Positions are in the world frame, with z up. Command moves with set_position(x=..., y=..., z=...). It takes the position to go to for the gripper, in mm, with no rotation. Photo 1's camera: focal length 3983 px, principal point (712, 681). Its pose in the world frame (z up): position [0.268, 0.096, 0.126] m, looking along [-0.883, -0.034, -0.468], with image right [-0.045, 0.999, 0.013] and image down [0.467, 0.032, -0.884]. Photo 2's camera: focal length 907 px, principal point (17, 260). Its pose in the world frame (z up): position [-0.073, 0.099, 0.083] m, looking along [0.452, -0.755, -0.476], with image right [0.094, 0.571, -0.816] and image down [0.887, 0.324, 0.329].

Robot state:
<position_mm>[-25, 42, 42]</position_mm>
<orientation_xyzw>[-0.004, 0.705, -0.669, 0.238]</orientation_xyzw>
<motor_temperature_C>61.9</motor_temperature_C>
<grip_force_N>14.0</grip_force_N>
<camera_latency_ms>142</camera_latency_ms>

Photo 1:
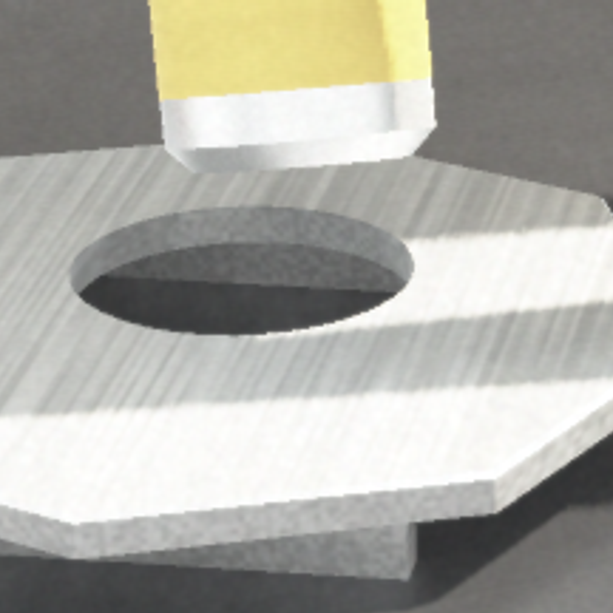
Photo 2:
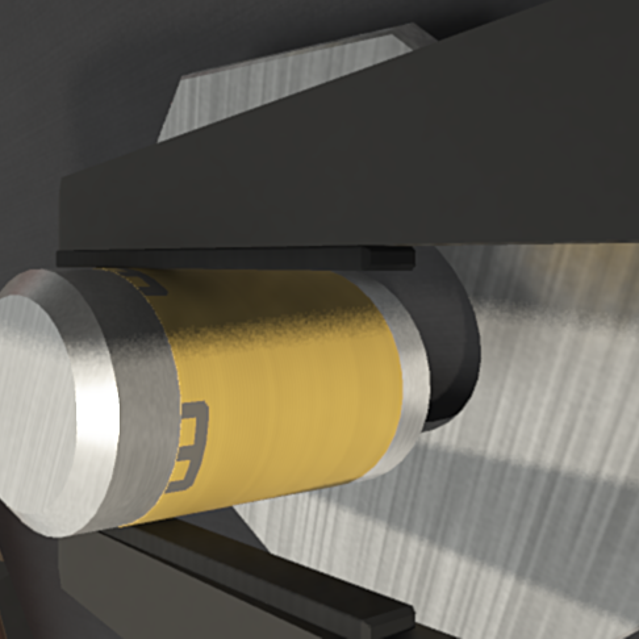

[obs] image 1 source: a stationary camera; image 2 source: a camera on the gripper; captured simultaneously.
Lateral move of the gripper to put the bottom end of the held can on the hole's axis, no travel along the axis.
set_position(x=-25, y=37, z=42)
